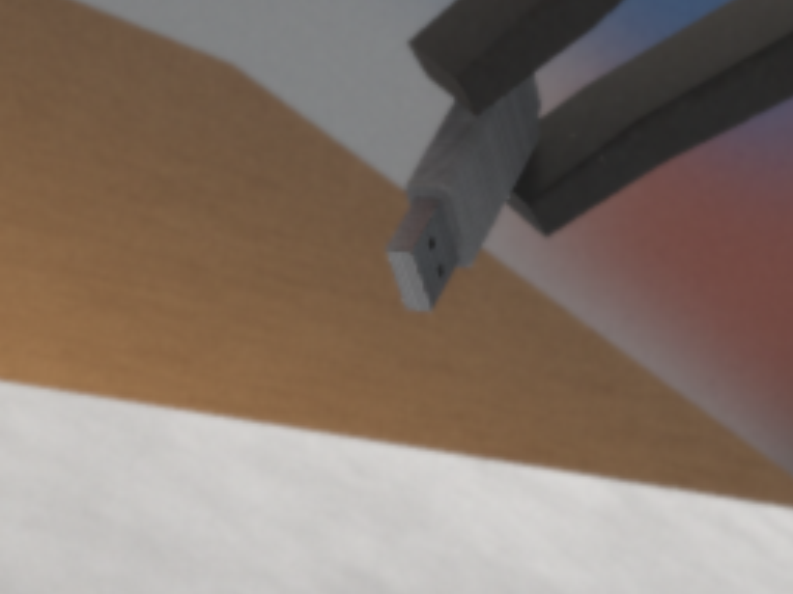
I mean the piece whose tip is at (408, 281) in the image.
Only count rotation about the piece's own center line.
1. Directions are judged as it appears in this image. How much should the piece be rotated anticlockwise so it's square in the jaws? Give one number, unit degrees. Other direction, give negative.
15
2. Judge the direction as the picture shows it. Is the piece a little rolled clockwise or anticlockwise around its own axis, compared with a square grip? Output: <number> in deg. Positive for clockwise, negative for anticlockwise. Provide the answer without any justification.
15
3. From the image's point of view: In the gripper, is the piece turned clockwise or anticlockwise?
Clockwise
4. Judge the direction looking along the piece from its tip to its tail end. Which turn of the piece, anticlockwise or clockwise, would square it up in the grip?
Anticlockwise
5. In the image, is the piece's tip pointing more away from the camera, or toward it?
Toward
